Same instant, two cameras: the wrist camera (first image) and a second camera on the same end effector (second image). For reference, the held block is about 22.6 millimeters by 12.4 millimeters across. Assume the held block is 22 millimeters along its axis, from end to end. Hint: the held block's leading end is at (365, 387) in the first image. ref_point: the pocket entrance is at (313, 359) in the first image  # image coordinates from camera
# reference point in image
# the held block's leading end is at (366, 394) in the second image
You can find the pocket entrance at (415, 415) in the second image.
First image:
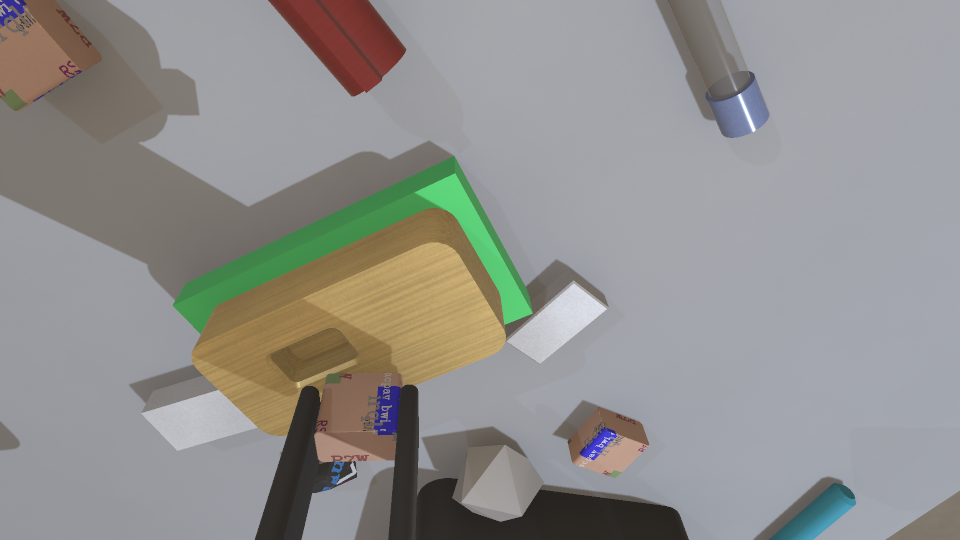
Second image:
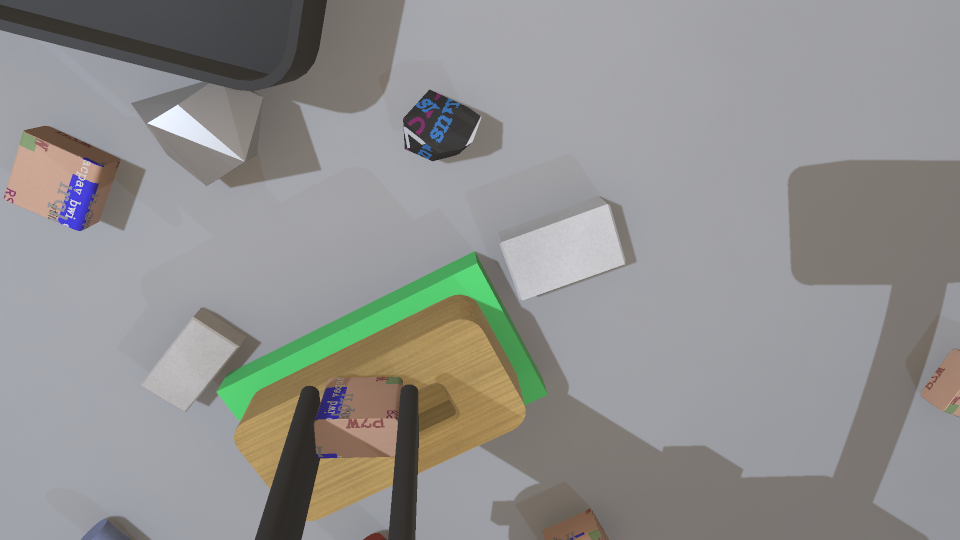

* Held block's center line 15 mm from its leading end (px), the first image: (360, 426)
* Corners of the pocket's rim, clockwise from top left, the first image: (266, 358), (334, 329), (359, 359), (293, 386)
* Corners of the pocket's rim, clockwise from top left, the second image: (373, 415), (438, 384), (458, 415), (393, 446)
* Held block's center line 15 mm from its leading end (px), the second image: (360, 423)
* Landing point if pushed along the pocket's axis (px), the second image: (366, 390)
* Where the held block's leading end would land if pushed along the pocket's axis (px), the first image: (366, 381)

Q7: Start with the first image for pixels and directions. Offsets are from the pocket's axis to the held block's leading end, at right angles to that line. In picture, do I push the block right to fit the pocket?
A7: No

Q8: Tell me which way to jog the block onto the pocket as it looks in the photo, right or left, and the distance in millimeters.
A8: Left, 16.7 millimeters

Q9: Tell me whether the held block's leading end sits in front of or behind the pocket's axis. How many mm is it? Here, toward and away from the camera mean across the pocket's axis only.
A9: 5.9 mm behind

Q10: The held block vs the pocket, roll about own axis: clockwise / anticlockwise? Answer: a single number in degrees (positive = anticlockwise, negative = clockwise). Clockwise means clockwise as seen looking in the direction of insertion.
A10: -28

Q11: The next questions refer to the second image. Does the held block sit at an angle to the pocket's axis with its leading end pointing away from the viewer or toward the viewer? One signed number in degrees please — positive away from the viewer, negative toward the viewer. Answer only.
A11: 0

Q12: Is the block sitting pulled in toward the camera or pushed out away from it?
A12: Pulled in toward the camera, 7.6 mm.

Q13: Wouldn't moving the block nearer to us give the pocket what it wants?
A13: No

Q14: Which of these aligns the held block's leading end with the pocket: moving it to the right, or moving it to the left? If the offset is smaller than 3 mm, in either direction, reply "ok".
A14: Right
